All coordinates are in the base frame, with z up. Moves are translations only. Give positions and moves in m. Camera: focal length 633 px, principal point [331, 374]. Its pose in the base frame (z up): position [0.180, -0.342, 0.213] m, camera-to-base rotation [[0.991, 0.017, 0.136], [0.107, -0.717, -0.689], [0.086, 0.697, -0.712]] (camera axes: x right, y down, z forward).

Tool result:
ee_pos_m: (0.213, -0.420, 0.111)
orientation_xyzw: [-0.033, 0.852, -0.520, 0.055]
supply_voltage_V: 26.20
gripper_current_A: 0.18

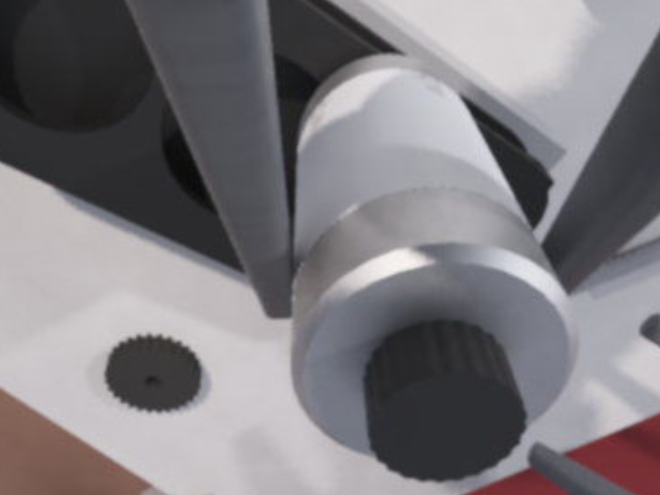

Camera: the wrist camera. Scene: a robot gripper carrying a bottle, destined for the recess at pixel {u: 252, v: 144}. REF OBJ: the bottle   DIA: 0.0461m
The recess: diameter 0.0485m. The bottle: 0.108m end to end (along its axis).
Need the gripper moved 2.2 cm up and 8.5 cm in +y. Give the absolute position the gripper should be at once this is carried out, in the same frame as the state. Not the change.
(0.213, -0.335, 0.133)
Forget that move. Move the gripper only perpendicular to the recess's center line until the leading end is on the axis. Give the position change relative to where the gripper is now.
(-0.035, -0.004, 0.000)
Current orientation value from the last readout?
[-0.033, 0.852, -0.520, 0.055]
